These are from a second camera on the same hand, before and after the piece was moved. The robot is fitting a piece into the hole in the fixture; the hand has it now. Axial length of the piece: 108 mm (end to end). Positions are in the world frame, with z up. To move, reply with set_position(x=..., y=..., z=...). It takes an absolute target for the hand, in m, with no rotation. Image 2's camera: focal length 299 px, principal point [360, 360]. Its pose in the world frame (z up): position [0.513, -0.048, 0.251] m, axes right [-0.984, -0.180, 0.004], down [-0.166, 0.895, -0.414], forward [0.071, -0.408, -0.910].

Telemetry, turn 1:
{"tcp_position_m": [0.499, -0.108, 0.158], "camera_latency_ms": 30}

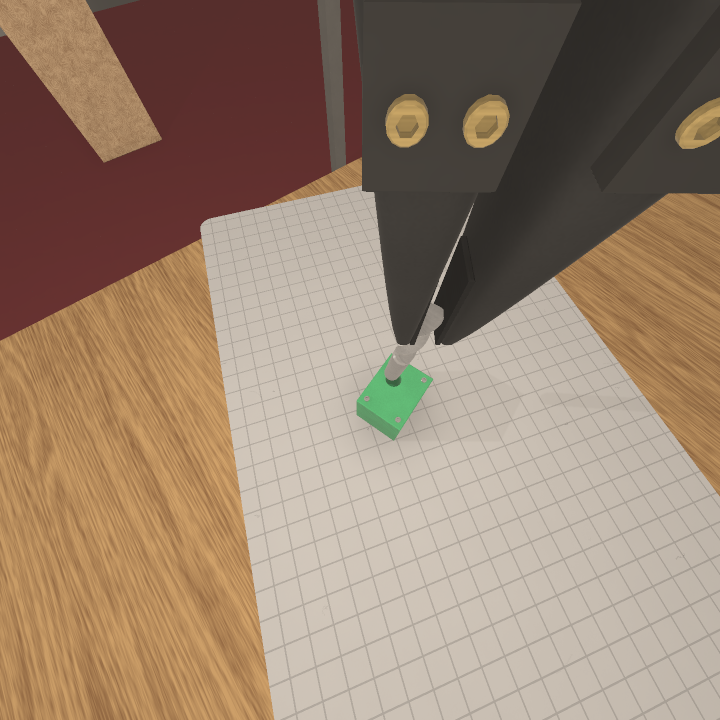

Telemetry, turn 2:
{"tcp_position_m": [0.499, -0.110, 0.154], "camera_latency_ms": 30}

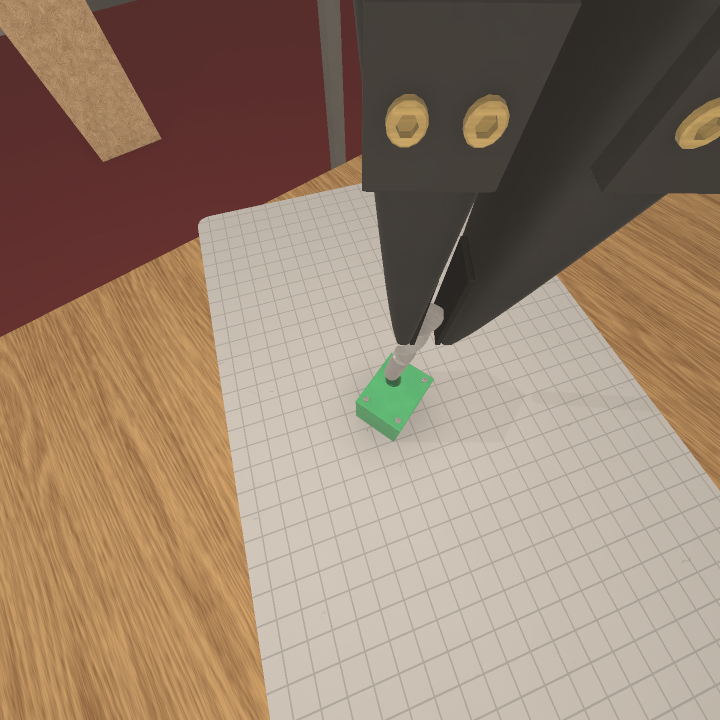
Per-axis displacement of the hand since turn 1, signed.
[0.000, -0.002, -0.004]
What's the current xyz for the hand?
[0.499, -0.110, 0.154]
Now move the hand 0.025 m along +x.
set_position(x=0.524, y=-0.110, z=0.154)
